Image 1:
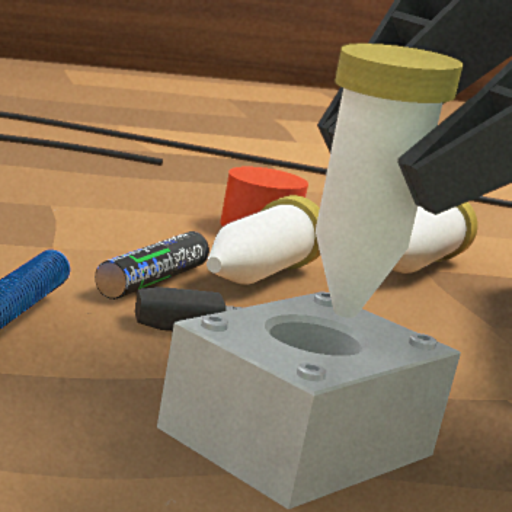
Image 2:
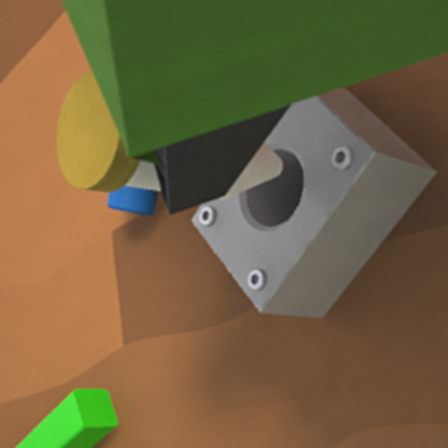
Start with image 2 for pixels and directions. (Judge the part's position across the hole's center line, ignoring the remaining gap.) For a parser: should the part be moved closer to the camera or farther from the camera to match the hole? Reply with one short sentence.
It should be moved farther from the camera.
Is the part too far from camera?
No
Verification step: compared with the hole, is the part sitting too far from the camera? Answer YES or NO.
NO
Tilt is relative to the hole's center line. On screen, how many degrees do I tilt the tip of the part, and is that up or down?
3°, down
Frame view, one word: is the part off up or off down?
up
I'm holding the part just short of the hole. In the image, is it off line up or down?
up
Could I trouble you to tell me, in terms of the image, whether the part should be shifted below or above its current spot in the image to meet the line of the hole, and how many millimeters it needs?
Below, 4.7 mm
